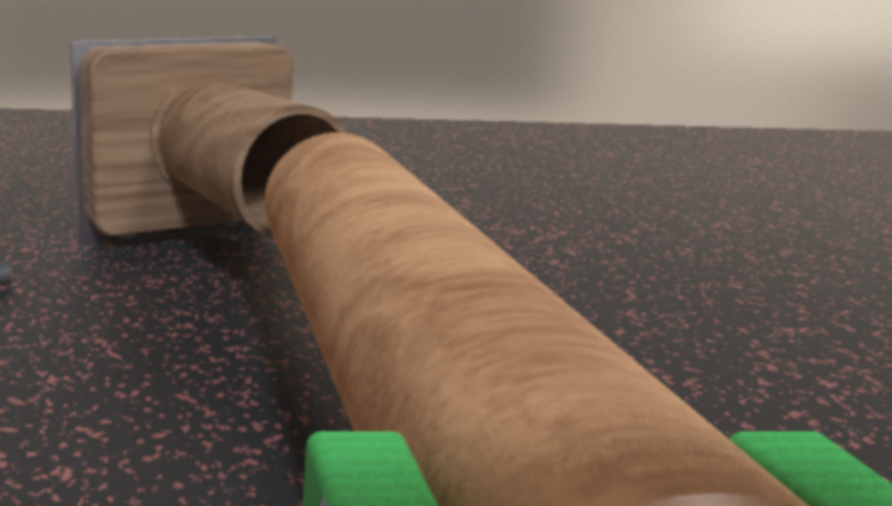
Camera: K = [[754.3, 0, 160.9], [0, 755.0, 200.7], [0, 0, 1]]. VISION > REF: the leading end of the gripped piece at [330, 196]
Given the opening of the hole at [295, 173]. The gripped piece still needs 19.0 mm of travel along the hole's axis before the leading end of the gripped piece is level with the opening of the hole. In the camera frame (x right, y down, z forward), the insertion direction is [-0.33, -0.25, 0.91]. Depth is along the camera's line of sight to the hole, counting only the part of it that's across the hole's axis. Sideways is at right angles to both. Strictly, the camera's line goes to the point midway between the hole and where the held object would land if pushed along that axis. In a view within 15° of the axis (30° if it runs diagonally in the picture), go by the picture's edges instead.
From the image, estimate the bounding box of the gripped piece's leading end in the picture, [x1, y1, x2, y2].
[273, 141, 387, 249]

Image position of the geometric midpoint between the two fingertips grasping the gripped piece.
[555, 481]

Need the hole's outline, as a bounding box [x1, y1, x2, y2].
[241, 113, 348, 231]

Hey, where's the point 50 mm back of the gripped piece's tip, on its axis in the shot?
[412, 308]

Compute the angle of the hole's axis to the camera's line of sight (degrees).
32°

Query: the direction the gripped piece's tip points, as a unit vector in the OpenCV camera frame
[0.00, -0.30, 0.95]

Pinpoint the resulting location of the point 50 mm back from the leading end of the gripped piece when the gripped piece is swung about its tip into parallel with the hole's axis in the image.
[530, 288]

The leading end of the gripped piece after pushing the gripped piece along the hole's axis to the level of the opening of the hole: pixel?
[283, 175]

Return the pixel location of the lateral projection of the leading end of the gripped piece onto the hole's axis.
[343, 195]

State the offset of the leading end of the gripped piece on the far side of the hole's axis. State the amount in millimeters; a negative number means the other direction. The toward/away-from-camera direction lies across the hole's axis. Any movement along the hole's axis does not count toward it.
-2.6

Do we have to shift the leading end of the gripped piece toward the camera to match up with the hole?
No

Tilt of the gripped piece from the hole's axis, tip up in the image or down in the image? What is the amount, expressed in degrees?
Up, 10°

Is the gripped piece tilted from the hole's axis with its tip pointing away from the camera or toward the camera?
Away

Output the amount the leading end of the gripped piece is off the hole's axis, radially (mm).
2.9 mm
